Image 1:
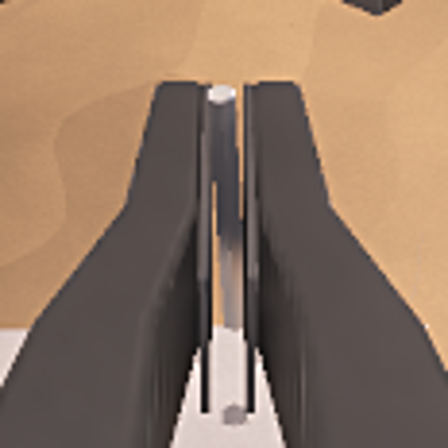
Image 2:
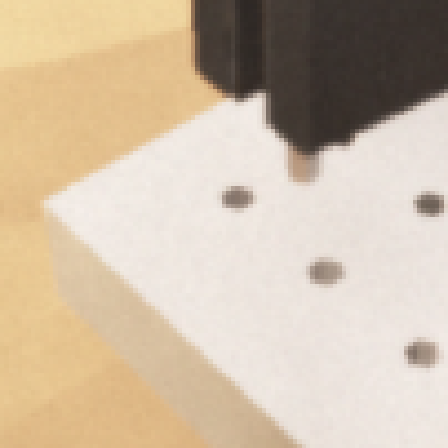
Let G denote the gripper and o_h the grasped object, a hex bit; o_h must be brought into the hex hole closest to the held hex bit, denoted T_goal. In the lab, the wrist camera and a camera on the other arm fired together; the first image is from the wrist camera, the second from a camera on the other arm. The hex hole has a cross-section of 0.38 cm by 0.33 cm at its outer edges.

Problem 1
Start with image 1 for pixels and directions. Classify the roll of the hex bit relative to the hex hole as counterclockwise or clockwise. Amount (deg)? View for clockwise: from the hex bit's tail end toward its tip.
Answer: Can't tell exactly from this view: somewhere between 28° clockwise and 7° counterclockwise. A closer look or another angle would help.

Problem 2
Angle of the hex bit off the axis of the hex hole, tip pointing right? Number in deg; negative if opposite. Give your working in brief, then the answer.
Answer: Tip at [235, 323]
30 mm back along its center line: [222, 105]
If it were straight, that would be at [231, 110]
The difference has a component of 8.9 px left
At about 10.26 px/mm, that's 8.9 / 10.26 = 0.9 mm
Its tail end leans asin(0.9 / 30) = 2° that way, so its tip points right
Answer: 2

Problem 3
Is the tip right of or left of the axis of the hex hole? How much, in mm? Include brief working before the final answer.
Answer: Tip at [235, 323], hex hole at [234, 415]
Gap along the axis ≈ 13.9 mm
Pushed straight in, it lands at [237, 401]
Its miss has a component of 3.5 px right
Scale that way ≈ 8.16 px/mm
Offset = 3.5 / 8.16 = 0.4 mm
Answer: 0.4 mm right

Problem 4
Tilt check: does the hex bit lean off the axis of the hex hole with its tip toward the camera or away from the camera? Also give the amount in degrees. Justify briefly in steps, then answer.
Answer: Tip at [235, 323]
30 mm back along its center line: [222, 105]
If it were straight, that would be at [231, 110]
The difference has a component of 5.9 px away from the camera
At about 5.97 px/mm, that's 5.9 / 5.97 = 1.0 mm
Its tail end leans asin(1.0 / 30) = 2° that way, so its tip points toward the camera
Answer: 2° toward

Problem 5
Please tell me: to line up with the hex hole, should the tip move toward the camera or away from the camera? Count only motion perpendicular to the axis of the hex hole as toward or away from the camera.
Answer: toward

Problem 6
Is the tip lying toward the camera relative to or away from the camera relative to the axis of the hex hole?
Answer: away

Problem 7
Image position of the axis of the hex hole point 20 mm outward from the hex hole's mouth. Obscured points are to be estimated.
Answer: [231, 300]

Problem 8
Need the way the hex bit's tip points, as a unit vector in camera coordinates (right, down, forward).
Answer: [0.05, 0.78, 0.62]

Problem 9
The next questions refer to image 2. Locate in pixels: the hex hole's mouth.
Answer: [326, 272]

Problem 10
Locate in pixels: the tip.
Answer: [304, 174]

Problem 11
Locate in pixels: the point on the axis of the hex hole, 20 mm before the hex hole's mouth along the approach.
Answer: [327, 113]

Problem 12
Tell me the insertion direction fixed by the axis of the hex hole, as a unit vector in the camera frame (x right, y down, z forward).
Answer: [-0.03, 0.75, 0.66]

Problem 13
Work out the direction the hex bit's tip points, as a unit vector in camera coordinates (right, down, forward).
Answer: [-0.02, 0.72, 0.69]

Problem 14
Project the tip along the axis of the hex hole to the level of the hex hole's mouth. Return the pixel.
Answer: [304, 281]

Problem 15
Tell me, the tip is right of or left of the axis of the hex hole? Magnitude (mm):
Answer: 2.0 mm left
